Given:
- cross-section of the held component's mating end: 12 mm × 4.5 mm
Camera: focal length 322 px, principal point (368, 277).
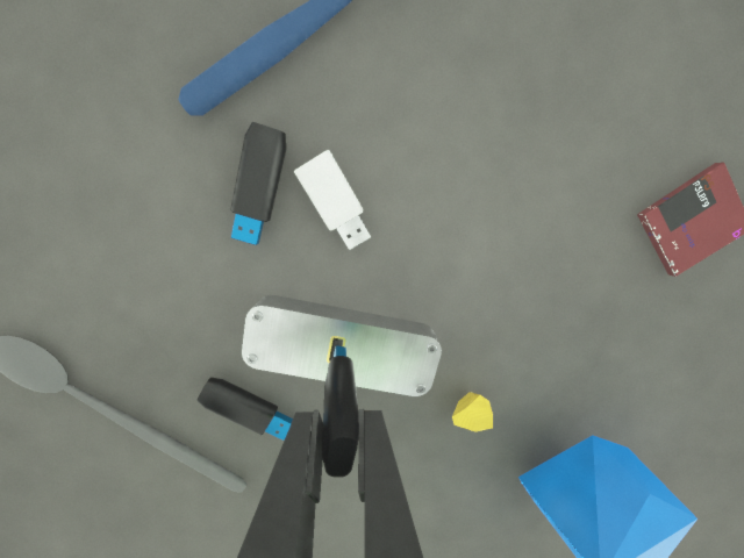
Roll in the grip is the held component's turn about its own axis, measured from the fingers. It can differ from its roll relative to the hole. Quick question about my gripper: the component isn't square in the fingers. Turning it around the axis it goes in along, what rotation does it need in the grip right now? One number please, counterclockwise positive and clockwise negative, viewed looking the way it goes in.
13.5°

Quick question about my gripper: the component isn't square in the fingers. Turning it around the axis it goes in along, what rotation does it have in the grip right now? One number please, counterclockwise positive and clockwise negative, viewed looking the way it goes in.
-13.5°

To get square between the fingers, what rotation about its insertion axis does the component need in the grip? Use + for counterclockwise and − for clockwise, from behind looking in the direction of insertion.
13.5°

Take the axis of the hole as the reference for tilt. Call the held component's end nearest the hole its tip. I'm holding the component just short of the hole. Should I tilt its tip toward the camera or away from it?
Away from the camera.

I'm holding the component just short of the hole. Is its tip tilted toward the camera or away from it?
Toward the camera.

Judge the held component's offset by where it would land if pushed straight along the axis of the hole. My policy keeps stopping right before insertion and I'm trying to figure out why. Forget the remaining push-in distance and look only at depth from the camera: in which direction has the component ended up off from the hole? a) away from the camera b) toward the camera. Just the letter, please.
b

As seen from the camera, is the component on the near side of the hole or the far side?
near

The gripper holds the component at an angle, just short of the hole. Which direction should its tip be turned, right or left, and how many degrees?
Right, 5.7 degrees

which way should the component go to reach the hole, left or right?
left
